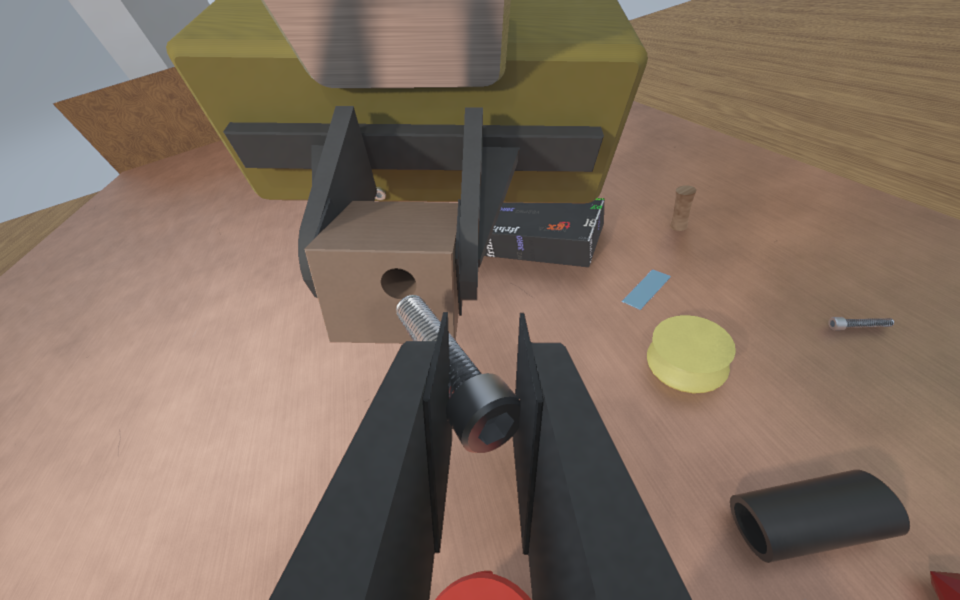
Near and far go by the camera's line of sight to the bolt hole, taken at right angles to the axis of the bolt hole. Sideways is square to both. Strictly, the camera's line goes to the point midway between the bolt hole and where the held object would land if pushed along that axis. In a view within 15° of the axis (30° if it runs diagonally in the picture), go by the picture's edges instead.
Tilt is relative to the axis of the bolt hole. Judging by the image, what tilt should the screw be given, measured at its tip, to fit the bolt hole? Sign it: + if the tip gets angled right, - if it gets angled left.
27°

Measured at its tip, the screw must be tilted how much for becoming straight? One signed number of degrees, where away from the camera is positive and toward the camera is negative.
-13°

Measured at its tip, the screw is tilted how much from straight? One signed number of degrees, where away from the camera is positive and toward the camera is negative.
+13°

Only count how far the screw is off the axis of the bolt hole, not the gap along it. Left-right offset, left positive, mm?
-3.8 mm
